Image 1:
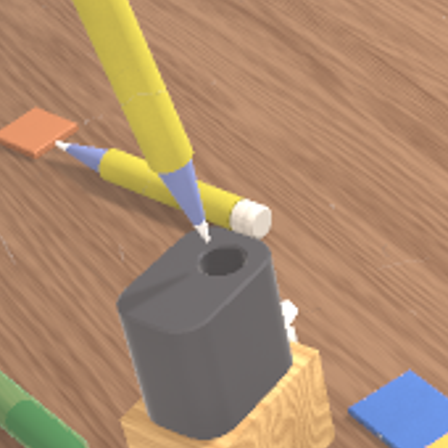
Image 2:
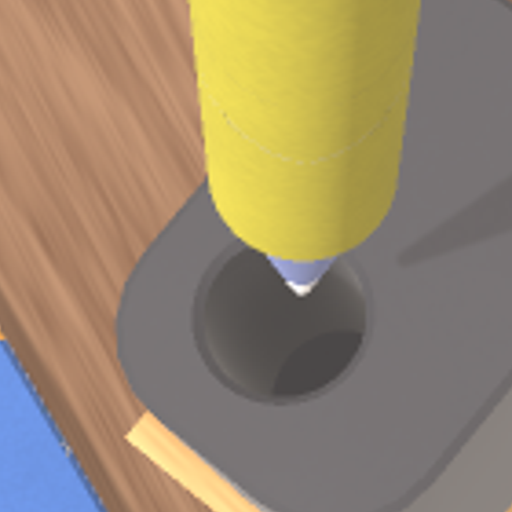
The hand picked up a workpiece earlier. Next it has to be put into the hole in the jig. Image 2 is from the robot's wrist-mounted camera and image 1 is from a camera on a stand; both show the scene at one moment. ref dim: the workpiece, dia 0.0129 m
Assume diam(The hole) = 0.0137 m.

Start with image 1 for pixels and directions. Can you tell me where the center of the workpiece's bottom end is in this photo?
(207, 240)
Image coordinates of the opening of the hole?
(221, 259)
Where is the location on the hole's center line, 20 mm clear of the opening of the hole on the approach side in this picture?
(209, 204)
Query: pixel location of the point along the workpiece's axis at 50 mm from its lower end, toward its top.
(145, 102)
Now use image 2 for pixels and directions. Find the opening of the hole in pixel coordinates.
(283, 314)
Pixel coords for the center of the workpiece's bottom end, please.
(301, 286)
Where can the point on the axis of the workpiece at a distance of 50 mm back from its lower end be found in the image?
(304, 71)
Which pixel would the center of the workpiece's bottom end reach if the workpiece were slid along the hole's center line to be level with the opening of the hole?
(315, 309)
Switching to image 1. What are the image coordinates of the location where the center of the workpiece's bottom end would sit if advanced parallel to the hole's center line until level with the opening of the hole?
(212, 261)
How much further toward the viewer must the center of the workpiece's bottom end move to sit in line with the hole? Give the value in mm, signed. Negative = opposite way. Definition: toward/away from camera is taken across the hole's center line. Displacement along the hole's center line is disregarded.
-0.1
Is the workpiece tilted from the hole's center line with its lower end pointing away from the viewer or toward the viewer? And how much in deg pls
Away, 1°
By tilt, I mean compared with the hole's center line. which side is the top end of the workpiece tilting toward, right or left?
left
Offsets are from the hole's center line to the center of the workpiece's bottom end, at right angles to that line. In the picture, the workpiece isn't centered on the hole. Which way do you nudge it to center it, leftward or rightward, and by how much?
Rightward, 2.8 mm
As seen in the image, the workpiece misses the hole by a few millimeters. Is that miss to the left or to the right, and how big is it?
To the left, 2.8 mm
